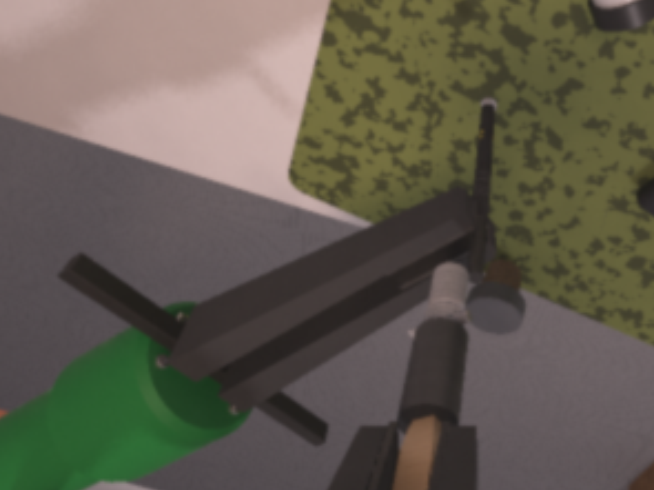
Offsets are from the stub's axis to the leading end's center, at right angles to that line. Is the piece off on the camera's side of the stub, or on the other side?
the camera's side
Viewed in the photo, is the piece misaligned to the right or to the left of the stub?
Left
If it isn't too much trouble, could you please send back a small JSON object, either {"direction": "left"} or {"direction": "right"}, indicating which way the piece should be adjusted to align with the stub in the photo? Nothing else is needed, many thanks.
{"direction": "right"}
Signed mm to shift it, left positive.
-7 mm
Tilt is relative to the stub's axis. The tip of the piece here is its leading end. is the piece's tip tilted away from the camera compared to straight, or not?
yes
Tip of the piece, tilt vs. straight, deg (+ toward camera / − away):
-3°
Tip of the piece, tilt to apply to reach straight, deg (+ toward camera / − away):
3°
